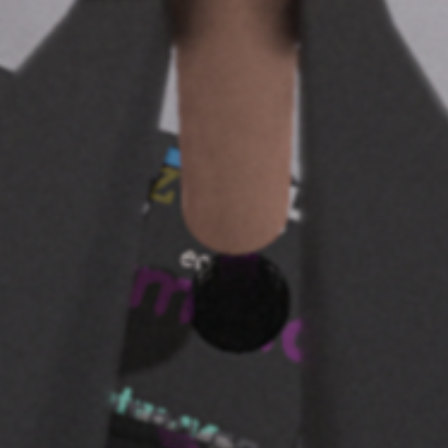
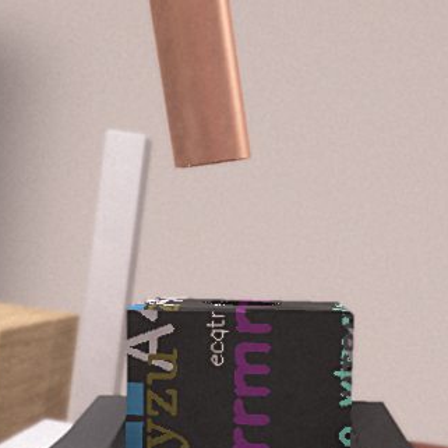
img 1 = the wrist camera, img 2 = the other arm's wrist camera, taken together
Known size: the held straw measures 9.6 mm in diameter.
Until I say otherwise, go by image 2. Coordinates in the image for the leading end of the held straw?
[213, 163]
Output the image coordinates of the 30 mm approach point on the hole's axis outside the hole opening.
[246, 59]
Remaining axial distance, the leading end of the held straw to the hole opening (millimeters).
17 mm
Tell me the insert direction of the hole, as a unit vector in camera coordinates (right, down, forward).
[-0.02, 0.99, 0.13]
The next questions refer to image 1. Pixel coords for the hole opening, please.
[238, 301]
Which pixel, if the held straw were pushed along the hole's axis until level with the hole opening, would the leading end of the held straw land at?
[236, 259]
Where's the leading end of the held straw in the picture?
[235, 204]
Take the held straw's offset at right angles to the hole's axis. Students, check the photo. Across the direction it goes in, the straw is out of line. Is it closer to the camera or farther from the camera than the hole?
Farther
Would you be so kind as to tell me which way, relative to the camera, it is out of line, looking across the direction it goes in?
Away from the camera
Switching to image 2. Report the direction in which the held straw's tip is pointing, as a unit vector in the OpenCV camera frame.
[0.14, 0.97, 0.18]
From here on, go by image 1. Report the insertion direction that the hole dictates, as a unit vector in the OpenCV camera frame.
[-0.02, 0.47, 0.88]
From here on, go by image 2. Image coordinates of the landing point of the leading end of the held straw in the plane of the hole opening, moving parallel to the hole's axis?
[210, 303]
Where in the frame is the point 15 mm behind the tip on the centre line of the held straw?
[194, 37]
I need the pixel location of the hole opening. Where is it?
[241, 303]
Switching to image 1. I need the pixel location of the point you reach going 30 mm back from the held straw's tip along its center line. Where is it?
[236, 17]
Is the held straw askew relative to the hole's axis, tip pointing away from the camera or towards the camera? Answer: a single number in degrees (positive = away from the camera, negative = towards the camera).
-10
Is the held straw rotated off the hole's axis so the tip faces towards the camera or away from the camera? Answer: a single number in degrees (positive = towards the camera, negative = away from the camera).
10
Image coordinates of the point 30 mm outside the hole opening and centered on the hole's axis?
[239, 205]
